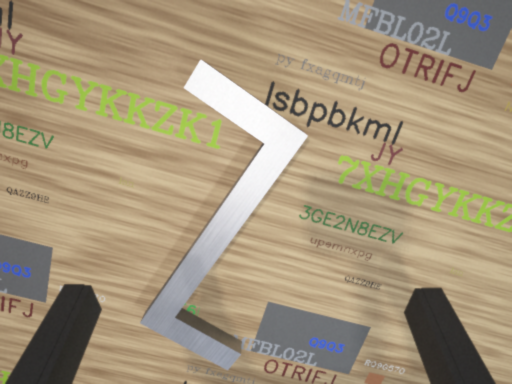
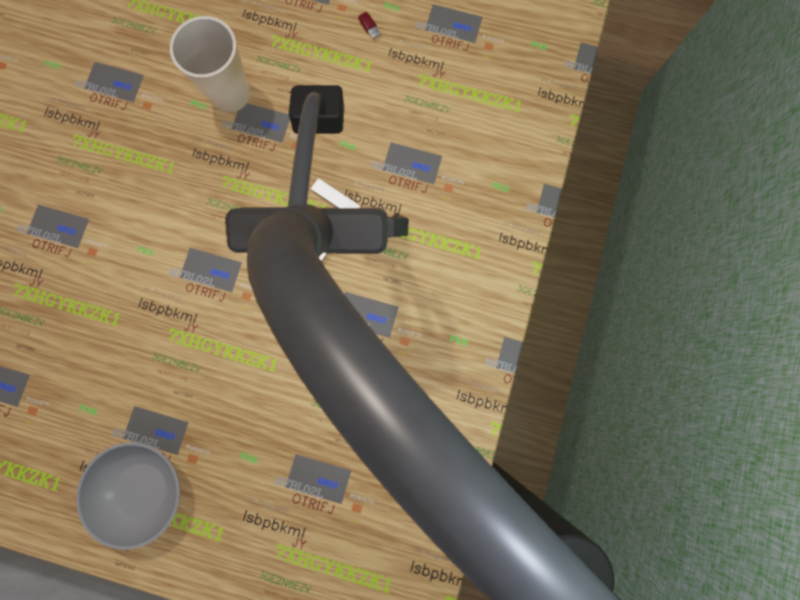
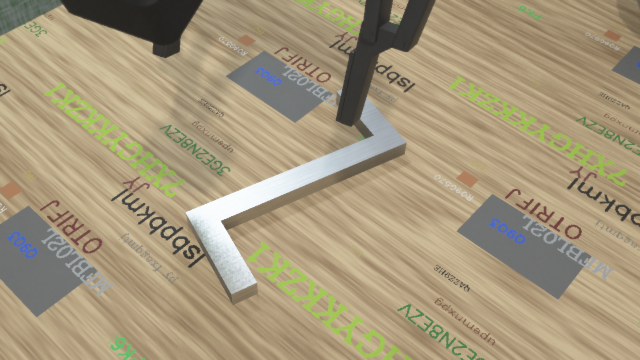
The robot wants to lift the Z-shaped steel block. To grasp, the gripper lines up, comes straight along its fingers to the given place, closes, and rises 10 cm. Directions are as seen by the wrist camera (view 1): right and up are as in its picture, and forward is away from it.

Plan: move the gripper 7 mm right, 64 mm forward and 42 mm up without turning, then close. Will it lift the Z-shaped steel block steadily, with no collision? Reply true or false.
false

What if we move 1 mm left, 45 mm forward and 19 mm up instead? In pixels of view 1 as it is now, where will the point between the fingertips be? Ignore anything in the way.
[251, 224]

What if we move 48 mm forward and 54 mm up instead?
[254, 144]
